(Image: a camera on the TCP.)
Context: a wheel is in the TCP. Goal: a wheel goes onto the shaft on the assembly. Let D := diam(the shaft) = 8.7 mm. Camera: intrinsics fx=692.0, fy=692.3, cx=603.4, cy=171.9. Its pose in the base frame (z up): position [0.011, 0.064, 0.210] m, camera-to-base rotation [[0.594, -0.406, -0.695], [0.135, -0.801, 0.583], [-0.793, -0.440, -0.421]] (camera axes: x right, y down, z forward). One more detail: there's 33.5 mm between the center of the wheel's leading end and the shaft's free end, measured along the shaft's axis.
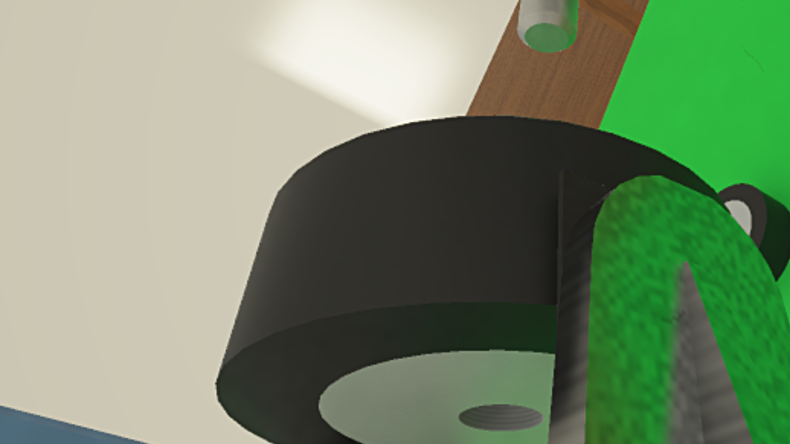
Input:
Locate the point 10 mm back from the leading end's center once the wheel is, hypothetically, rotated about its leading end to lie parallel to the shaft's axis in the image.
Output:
(502, 338)
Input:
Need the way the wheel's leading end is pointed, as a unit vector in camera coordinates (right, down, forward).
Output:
[-0.03, -0.80, 0.60]
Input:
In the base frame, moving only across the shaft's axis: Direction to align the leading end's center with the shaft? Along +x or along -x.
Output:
+x
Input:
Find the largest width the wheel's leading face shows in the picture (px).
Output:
465
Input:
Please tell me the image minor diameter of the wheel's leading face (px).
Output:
237
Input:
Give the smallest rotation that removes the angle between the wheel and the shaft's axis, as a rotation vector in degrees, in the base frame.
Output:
[1, 1, -6]
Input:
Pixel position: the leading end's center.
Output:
(511, 260)
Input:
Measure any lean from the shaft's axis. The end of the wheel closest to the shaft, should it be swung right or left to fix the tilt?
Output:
It should be swung right.
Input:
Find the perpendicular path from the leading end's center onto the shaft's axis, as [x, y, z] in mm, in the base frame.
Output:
[4.4, 0.0, 0.3]
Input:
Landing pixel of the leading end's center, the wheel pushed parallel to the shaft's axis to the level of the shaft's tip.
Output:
(532, 55)
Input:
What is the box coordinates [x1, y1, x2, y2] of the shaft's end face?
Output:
[524, 23, 568, 52]
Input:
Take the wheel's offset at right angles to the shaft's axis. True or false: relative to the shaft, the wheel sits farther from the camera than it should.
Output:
True
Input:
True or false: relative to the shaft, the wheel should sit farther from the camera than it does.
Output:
False
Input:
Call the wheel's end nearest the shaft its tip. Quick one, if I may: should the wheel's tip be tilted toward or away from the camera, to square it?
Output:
Toward
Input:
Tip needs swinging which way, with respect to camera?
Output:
Toward the camera.
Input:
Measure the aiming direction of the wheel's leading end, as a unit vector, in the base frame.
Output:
[-0.11, 0.99, 0.12]
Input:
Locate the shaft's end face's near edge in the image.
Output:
(548, 23)
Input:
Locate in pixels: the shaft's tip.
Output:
(546, 38)
